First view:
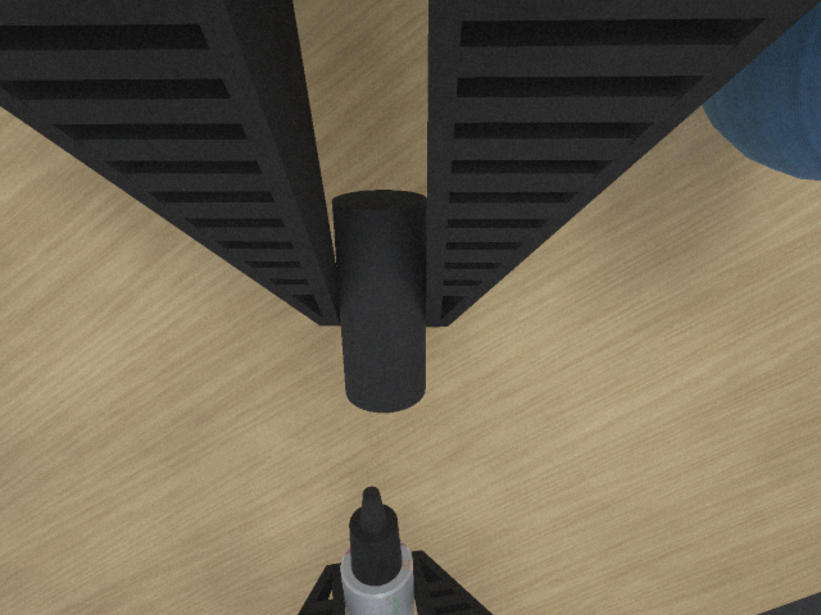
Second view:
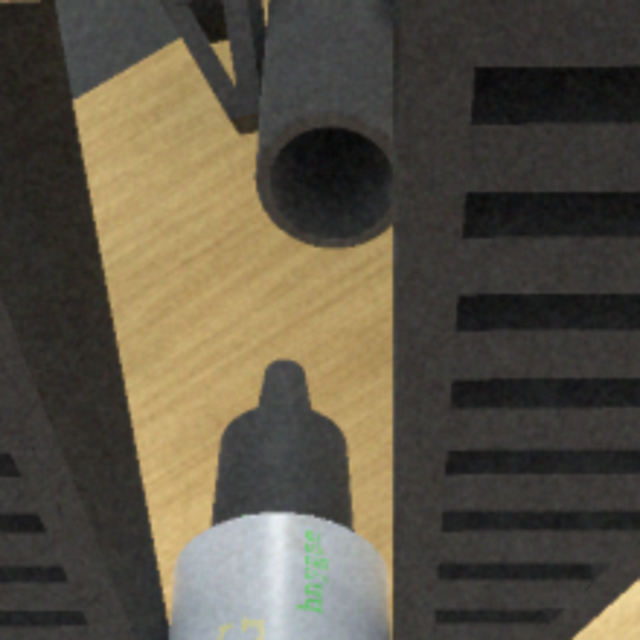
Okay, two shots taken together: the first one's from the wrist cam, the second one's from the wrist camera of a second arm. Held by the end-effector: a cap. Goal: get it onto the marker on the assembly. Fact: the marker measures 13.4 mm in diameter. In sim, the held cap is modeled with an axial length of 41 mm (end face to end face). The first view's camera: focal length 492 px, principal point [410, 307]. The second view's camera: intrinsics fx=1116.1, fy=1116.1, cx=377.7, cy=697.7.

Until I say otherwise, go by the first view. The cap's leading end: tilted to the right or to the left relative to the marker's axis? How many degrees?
1° left
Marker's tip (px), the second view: [285, 374]
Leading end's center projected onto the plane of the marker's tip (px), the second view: [335, 373]
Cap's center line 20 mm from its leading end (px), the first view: [383, 305]
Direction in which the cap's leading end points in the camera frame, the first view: [0.01, 0.91, 0.41]
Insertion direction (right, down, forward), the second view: [0.03, 0.87, -0.49]
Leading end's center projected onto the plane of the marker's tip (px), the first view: [391, 489]
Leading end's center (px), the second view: [332, 185]
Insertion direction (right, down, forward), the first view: [0.03, 0.90, 0.43]
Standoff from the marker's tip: 29 mm
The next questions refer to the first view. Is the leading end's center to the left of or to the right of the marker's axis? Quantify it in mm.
5 mm right
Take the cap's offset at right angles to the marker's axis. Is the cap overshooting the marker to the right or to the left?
right
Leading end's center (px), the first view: [385, 389]
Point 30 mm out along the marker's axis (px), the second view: [288, 179]
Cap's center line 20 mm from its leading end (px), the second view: [334, 79]
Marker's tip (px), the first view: [371, 492]
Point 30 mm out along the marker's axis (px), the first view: [362, 388]
